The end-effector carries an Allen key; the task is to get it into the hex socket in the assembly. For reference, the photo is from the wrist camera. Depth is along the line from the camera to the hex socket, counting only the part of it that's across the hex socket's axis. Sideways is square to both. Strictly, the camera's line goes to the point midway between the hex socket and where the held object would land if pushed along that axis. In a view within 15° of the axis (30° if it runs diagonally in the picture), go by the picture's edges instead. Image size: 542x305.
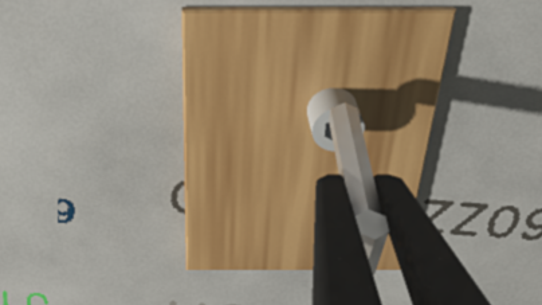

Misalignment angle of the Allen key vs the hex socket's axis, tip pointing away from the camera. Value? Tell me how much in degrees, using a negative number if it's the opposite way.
-13
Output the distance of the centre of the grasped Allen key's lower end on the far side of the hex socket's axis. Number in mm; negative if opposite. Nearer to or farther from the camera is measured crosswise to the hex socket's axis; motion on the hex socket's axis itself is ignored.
-6.0
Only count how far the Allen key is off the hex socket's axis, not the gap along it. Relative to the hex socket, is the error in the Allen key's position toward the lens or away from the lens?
Toward the lens
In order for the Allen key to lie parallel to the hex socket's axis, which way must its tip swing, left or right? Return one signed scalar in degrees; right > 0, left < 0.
-4
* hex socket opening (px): [338, 129]
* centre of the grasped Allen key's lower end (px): [342, 112]
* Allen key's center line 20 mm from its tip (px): [356, 177]
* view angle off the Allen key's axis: 47 deg
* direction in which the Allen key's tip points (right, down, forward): [-0.01, -0.71, 0.70]
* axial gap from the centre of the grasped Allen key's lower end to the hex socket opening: 1.9 mm
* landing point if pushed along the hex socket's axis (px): [341, 107]
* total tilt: 14 deg
